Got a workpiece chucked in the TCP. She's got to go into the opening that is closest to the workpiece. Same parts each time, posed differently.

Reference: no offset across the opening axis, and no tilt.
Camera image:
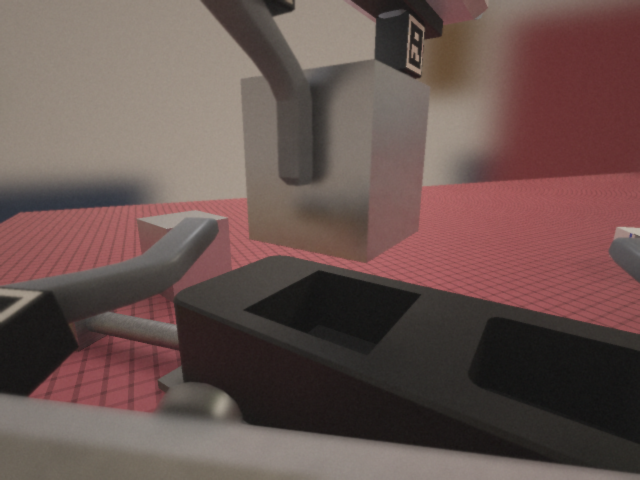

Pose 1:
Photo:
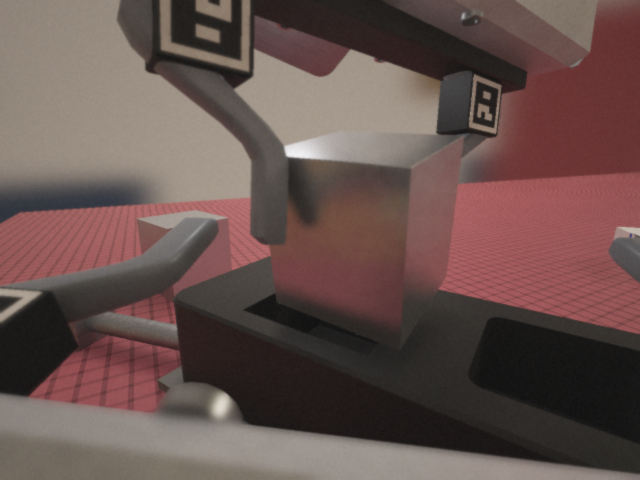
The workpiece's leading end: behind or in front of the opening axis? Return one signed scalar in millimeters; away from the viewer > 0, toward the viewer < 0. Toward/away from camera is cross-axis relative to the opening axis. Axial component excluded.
-4.6
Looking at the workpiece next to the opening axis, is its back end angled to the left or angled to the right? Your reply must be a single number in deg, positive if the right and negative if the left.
-2
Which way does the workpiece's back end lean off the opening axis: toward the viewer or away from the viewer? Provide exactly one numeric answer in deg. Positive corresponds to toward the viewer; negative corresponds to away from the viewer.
+10
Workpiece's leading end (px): (364, 289)
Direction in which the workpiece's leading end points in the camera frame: [0.05, 0.90, 0.43]

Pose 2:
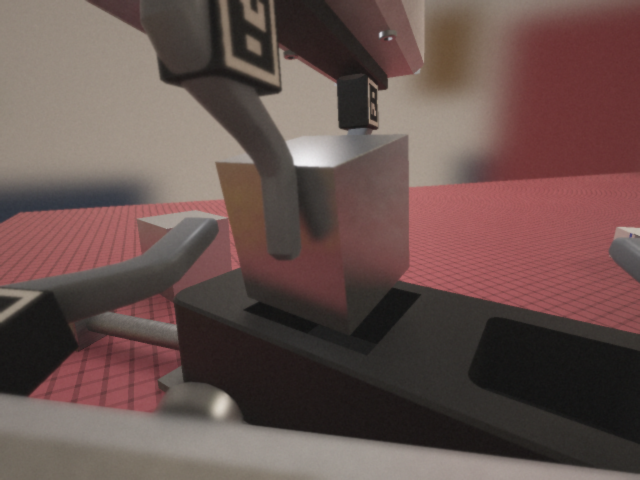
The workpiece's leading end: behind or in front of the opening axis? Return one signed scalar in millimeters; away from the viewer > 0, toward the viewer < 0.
+1.4
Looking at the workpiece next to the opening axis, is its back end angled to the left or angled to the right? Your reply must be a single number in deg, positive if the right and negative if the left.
-6
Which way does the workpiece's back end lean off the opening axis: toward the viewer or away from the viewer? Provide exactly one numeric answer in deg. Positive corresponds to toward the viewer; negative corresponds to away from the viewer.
+9
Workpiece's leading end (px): (330, 282)
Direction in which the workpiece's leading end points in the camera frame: [0.11, 0.90, 0.41]

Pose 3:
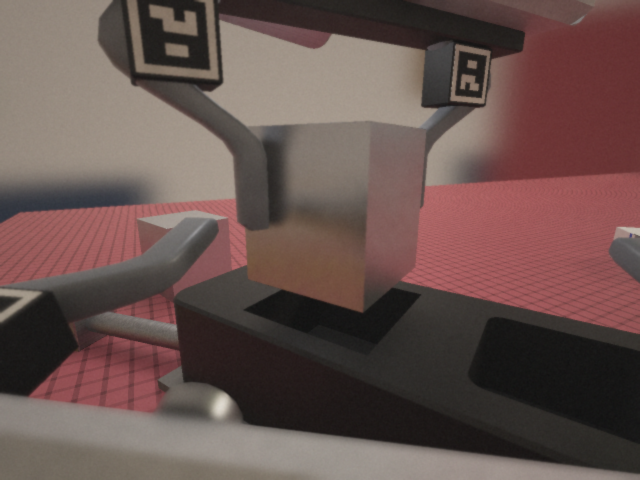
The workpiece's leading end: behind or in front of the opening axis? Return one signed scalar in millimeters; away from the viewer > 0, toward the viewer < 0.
-1.8
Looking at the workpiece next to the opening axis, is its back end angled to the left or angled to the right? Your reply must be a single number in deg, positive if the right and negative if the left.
0
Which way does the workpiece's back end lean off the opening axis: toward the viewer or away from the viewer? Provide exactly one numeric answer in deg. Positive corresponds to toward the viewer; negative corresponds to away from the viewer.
0
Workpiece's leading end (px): (335, 273)
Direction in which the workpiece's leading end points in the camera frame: [0.00, 0.96, 0.26]

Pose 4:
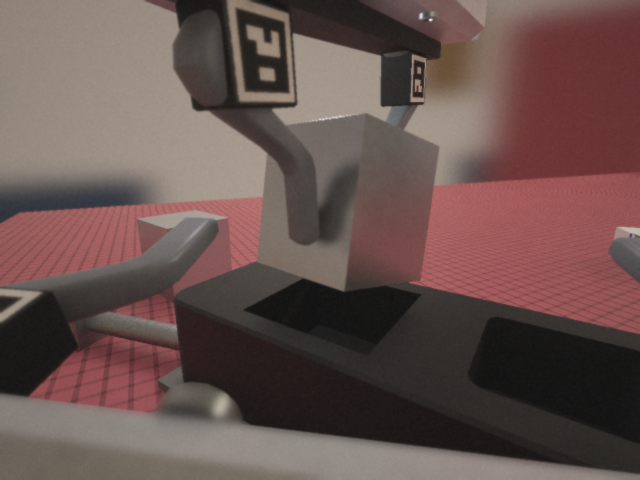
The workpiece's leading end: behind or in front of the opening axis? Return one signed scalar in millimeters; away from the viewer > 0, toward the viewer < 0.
+2.4
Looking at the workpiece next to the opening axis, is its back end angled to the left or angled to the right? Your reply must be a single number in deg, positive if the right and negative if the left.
+6
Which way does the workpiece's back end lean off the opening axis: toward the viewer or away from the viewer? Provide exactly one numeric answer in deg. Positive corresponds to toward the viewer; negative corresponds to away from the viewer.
-10
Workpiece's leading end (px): (338, 271)
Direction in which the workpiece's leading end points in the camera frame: [-0.11, 0.99, 0.09]

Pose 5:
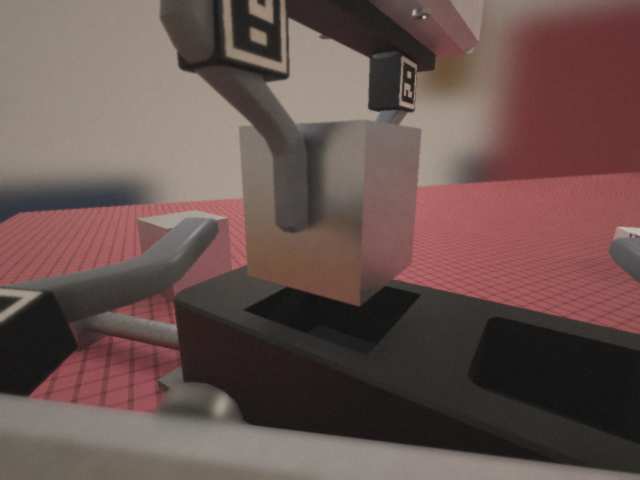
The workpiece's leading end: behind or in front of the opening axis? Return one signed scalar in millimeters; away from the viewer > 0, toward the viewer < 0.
+0.6
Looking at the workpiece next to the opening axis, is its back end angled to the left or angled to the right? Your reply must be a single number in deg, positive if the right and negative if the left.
0
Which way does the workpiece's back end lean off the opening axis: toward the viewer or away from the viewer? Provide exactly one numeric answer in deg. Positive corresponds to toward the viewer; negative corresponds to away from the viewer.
0
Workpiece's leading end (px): (333, 269)
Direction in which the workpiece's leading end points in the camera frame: [0.00, 0.97, 0.26]

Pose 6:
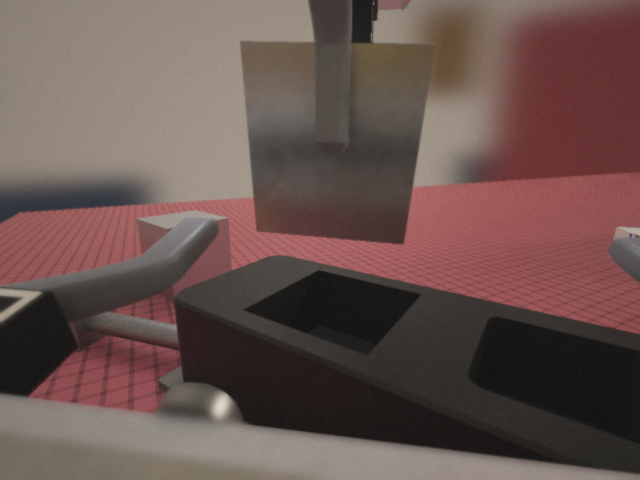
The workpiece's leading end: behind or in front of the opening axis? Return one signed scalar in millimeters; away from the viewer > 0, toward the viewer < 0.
+0.6
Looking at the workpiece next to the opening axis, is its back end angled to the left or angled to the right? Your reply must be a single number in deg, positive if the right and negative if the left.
+1
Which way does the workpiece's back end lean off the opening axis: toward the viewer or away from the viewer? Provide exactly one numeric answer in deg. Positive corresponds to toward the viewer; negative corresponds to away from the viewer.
+14
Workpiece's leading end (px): (336, 208)
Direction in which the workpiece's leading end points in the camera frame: [-0.01, 0.87, 0.49]

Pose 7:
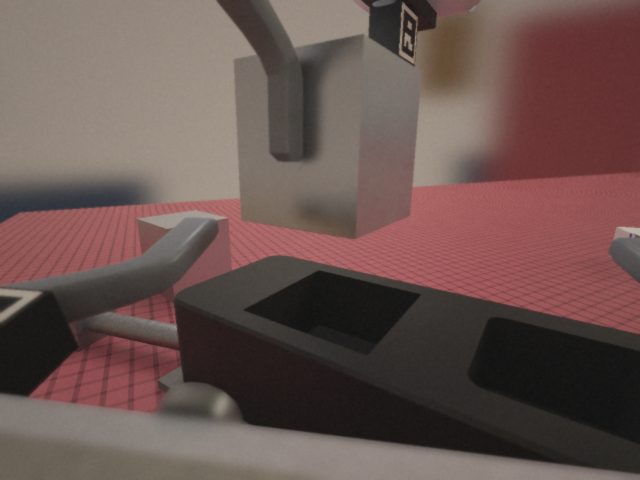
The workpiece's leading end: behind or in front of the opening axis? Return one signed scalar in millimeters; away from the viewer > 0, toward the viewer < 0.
+1.9
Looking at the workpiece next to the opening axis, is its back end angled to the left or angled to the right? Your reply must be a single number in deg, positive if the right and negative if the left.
+1
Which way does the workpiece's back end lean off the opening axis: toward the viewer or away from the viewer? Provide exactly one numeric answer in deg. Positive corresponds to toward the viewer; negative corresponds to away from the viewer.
-1
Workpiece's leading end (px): (329, 218)
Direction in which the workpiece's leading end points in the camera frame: [-0.01, 0.97, 0.25]
